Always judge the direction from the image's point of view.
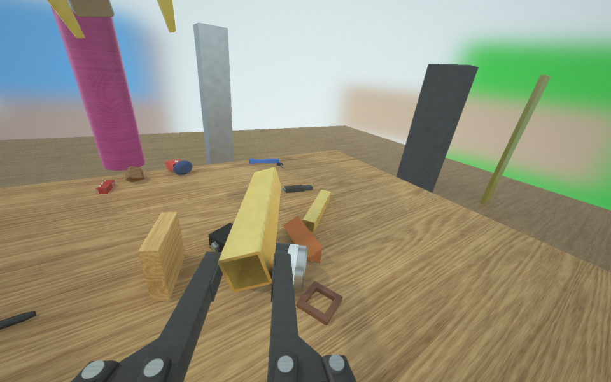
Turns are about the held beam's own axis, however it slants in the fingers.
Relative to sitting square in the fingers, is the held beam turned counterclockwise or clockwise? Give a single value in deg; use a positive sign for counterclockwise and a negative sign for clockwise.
+19
